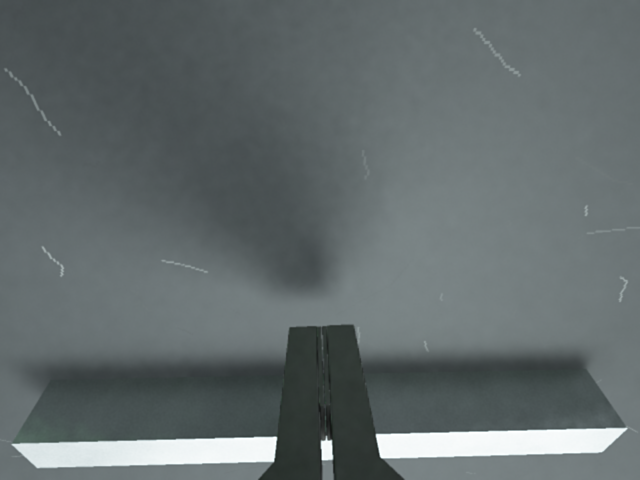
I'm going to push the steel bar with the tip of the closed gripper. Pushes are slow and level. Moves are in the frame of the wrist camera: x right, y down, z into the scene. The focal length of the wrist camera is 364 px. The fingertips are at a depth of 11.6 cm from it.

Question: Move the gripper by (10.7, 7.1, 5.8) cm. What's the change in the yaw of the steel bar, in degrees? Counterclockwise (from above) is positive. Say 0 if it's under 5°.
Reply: -17

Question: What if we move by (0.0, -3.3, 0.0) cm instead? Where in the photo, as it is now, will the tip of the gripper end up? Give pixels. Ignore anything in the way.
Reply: (322, 242)

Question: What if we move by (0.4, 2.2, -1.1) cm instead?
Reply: (336, 433)

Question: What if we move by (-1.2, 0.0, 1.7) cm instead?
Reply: (289, 332)
